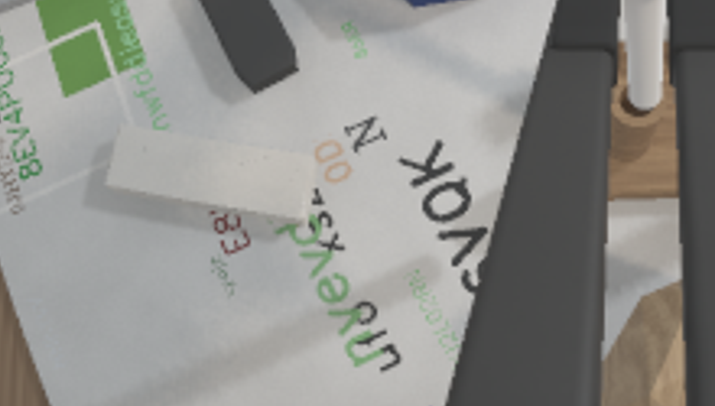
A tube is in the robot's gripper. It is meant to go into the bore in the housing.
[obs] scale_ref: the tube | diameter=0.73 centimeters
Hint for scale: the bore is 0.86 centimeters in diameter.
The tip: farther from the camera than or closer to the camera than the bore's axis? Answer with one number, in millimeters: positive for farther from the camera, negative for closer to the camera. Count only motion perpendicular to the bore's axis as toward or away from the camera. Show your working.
Tip at (645, 93), bore at (637, 99)
Gap along the axis ≈ 11.6 mm
Pushed straight in, it lands at (639, 111)
Its miss has a component of 10.2 px closer to the camera
Scale that way ≈ 4.05 px/mm
Offset = 10.2 / 4.05 = 2.5 mm
Final answer: -2.5
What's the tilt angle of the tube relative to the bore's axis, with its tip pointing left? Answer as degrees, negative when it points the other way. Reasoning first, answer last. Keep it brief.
Tip at (645, 93)
30 mm back along its center line: (644, 41)
If it were straight, that would be at (663, 40)
The difference has a component of 17.6 px left
At about 5.16 px/mm, that's 17.6 / 5.16 = 3.4 mm
Its top leans asin(3.4 / 30) = 7° that way, so its tip points right
Final answer: -7
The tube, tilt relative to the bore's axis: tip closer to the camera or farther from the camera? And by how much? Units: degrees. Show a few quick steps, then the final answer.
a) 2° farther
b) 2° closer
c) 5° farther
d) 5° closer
Tip at (645, 93)
30 mm back along its center line: (644, 41)
If it were straight, that would be at (663, 40)
The difference has a component of 6.2 px closer to the camera
At about 4.69 px/mm, that's 6.2 / 4.69 = 1.3 mm
Its top leans asin(1.3 / 30) = 2° that way, so its tip points farther from the camera
Final answer: a
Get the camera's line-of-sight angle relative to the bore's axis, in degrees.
21
